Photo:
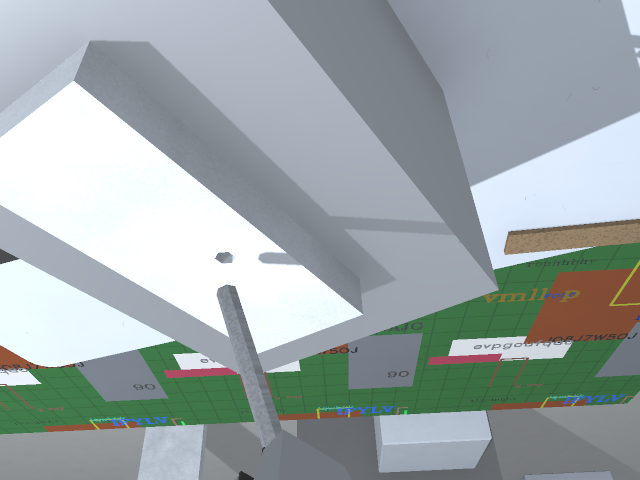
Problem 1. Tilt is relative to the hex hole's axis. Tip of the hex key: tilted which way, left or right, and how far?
19° to the left

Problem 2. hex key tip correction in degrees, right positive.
19

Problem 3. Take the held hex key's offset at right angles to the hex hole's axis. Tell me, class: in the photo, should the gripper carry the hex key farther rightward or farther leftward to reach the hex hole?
It should carry it farther leftward.

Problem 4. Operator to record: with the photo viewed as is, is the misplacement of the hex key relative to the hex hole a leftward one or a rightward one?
Rightward

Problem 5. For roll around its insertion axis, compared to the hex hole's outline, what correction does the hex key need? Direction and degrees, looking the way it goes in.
Clockwise 11°

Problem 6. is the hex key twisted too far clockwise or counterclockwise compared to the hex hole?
counterclockwise

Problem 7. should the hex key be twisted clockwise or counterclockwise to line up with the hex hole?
clockwise
